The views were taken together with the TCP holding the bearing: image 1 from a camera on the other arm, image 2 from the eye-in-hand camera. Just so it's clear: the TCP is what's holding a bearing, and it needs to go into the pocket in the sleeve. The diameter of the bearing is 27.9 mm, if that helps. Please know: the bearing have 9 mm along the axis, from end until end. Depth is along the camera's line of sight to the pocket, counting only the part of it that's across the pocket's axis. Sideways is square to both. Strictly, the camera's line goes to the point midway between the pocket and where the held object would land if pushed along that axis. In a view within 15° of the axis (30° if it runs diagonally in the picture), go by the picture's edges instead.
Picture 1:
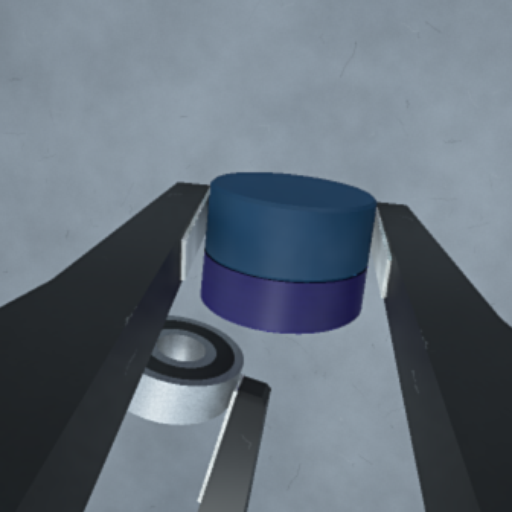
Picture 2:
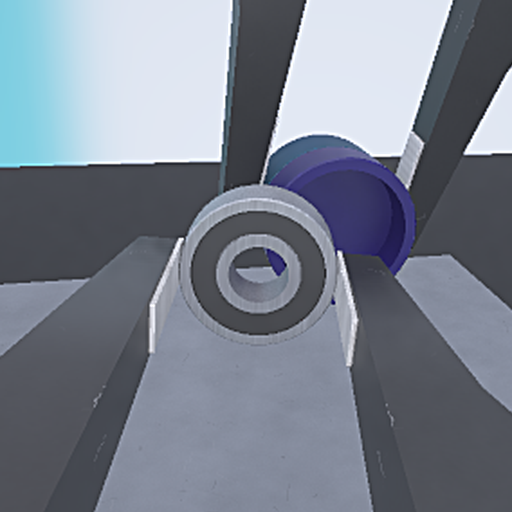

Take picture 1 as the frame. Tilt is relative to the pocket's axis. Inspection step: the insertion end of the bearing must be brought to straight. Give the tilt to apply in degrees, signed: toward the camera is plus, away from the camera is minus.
-2°
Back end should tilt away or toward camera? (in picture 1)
toward
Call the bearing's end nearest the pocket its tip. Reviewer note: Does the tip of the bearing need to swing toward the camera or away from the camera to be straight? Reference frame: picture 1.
The tip needs to swing 2° away from the camera.
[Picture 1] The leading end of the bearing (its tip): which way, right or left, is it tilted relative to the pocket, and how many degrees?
Right, 11°
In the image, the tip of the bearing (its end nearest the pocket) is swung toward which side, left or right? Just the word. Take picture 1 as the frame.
right
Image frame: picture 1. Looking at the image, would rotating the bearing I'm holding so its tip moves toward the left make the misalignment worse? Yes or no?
No
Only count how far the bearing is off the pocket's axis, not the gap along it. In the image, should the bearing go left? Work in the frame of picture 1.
No
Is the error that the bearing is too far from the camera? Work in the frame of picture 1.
Yes
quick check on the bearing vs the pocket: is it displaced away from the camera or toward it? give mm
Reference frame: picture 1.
away from the camera, 3.8 mm
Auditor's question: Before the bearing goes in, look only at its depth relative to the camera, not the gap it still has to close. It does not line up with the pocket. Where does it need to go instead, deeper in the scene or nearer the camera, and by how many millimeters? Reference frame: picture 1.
Nearer the camera, 3.8 mm
